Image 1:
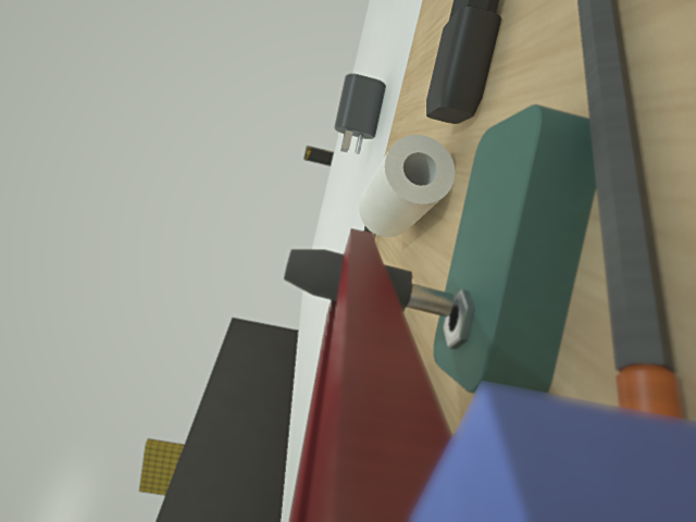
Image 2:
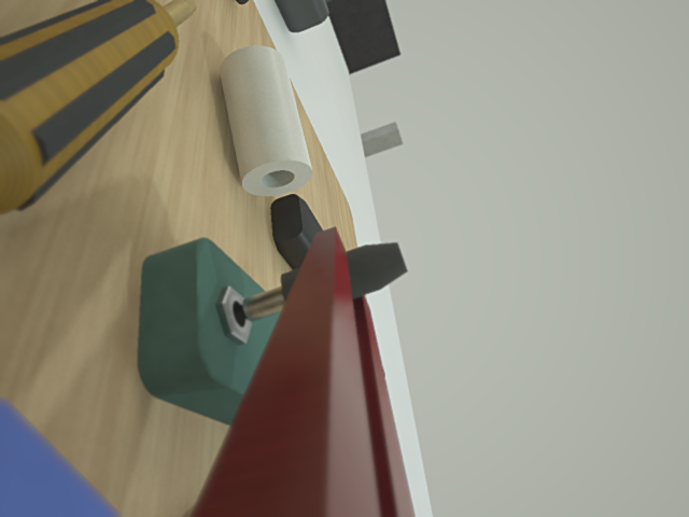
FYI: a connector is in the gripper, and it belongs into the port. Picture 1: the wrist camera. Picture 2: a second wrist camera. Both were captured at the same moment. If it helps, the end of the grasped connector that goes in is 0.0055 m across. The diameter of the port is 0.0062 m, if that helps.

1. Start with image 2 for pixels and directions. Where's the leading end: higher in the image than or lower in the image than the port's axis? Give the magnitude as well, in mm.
higher, 0.2 mm
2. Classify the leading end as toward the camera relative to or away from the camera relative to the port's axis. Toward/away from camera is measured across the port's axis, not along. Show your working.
Image 2: leading end at (245, 311), port at (239, 314)
Image 1: leading end at (452, 306), port at (453, 318)
Let g be the gap along the axis, d the offset away from image 2's camera, and s the offset downward in image 2
s ≈ -0.2 mm
In image 2 it looks 1.4 mm out along the axis: 0.92 g + 0.39 d = 1.4
In image 1 it looks -2.6 mm across the axis (down is positive): -0.91 d - 0.41 s = -2.6
Solving: g = 0.3 mm, d = 2.9 mm
So: away
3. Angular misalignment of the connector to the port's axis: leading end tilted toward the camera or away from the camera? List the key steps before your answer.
If it were straight, the connector would be seen about 68° from end-on
It's seen about 71° from end-on
Its tail end leans 71 - 68 = 3° away from the camera, so its leading end points toward the camera
So: toward
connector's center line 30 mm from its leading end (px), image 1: (321, 273)
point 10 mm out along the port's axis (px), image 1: (410, 309)
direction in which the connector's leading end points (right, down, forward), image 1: [0.97, 0.25, 0.06]
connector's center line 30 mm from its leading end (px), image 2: (369, 268)
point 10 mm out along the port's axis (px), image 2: (280, 301)
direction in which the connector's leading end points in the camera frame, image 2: [-0.94, 0.33, 0.11]
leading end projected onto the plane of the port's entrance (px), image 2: (243, 311)
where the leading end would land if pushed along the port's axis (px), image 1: (453, 306)
